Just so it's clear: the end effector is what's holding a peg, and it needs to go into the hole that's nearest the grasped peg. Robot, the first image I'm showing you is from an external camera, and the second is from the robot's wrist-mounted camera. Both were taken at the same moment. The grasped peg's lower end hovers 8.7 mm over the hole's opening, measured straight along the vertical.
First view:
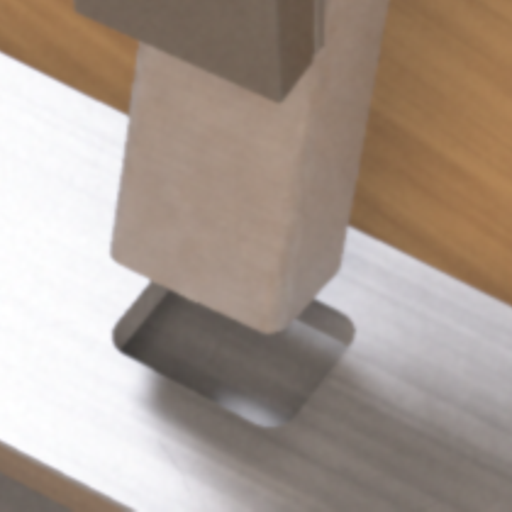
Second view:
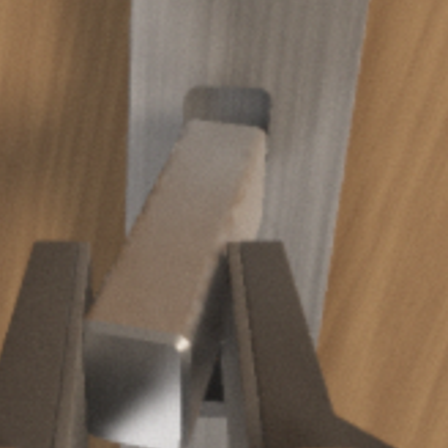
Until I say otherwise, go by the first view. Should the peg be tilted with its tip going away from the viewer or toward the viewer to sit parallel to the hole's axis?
Away
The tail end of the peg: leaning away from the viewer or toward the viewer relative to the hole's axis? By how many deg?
12° away
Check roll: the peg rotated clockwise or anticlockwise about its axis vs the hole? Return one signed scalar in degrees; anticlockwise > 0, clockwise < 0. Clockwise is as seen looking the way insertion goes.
+2
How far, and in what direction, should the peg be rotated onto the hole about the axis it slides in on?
2 degrees clockwise
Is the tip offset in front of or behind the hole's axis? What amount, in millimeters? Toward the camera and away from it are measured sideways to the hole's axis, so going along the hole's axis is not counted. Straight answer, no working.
1.1 mm behind
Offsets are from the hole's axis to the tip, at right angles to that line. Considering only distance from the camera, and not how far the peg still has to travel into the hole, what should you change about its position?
Move it closer to the camera
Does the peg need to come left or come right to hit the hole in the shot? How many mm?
Right, 0.8 mm
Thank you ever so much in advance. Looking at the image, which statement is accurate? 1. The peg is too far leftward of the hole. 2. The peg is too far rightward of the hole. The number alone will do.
1
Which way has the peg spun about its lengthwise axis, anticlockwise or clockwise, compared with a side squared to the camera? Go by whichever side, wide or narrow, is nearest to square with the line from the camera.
Clockwise
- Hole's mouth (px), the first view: (233, 333)
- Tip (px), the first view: (224, 266)
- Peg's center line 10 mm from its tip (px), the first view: (238, 181)
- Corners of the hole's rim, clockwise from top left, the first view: (188, 234), (366, 324), (280, 435), (98, 342)
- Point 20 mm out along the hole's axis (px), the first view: (232, 198)
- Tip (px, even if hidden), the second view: (224, 171)
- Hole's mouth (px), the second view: (224, 139)
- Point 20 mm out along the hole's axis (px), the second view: (232, 200)
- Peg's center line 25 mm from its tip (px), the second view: (189, 254)
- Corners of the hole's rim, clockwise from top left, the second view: (184, 85), (273, 88), (262, 190), (178, 188)
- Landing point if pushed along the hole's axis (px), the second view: (221, 146)
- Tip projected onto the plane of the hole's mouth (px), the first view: (224, 324)
